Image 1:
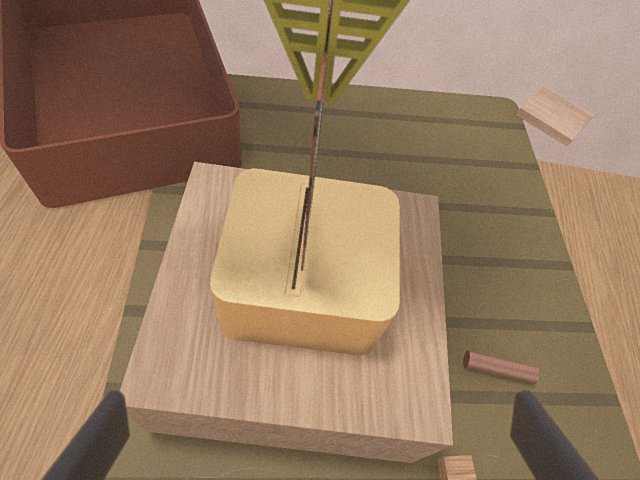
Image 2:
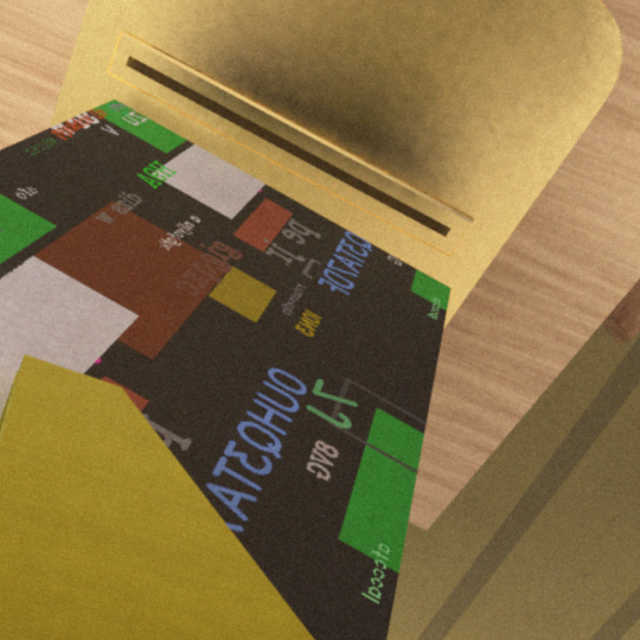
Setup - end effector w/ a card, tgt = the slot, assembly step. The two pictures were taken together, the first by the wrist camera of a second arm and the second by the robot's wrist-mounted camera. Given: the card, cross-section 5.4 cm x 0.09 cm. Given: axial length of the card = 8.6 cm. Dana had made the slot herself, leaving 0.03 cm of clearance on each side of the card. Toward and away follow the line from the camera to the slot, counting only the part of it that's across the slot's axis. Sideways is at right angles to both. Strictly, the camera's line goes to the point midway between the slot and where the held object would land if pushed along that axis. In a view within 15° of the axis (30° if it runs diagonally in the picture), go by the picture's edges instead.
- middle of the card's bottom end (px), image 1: [309, 214]
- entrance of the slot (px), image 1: [300, 234]
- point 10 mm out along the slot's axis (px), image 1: [302, 222]
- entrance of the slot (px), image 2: [288, 147]
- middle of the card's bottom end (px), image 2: [280, 195]
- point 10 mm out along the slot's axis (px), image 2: [276, 165]
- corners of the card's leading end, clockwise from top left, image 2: [123, 103], [442, 282], [438, 288], [121, 109]
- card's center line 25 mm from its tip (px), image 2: [233, 250]
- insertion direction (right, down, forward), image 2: [0.26, -0.54, 0.80]
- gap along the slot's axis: 12.9 mm
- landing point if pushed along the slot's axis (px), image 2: [296, 169]
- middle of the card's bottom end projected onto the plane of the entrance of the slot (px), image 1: [306, 230]
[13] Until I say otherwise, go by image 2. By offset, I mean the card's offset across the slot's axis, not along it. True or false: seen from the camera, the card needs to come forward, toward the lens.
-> True
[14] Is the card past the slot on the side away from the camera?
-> Yes
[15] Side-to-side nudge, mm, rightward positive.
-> -2.7 mm
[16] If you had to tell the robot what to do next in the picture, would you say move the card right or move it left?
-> I'd say move it left.
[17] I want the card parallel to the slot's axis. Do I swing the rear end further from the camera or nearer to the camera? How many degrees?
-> further, 1°
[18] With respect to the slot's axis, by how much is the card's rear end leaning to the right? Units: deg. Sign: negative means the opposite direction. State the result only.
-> -4
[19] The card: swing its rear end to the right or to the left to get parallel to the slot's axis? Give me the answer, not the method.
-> right
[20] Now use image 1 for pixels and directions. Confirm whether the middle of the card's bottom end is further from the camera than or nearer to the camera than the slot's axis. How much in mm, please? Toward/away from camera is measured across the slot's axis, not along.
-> further, 2.5 mm
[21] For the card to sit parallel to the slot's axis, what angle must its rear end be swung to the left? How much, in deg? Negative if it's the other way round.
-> -1
